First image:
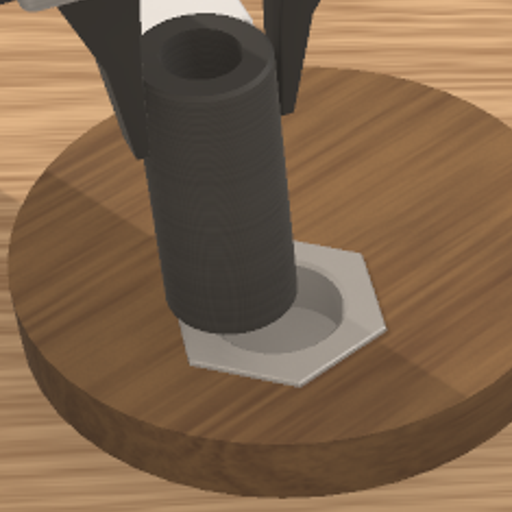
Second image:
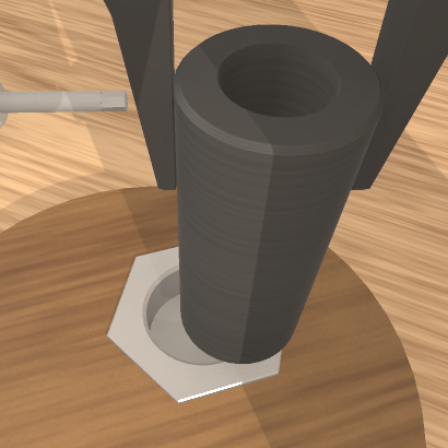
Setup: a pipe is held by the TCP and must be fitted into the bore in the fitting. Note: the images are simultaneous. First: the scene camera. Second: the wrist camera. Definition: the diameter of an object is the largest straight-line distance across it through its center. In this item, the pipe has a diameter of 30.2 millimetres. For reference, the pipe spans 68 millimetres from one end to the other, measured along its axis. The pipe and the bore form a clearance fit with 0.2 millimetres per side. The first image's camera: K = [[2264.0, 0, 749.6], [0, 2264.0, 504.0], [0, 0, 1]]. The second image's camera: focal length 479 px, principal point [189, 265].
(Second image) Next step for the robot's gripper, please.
Shift the pipe 9.7 mm left and 2.2 mm to the far side. Then slide it straight in.
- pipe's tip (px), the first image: [231, 289]
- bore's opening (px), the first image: [277, 305]
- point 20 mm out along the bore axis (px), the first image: [270, 241]
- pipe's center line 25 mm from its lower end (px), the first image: [221, 207]
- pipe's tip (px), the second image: [238, 309]
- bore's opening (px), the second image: [201, 309]
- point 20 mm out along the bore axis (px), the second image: [203, 268]
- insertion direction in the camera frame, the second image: [0.00, 0.57, 0.82]
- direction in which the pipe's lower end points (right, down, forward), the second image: [0.00, 0.57, 0.82]
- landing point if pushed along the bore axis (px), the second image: [236, 320]
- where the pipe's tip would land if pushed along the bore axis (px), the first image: [234, 308]
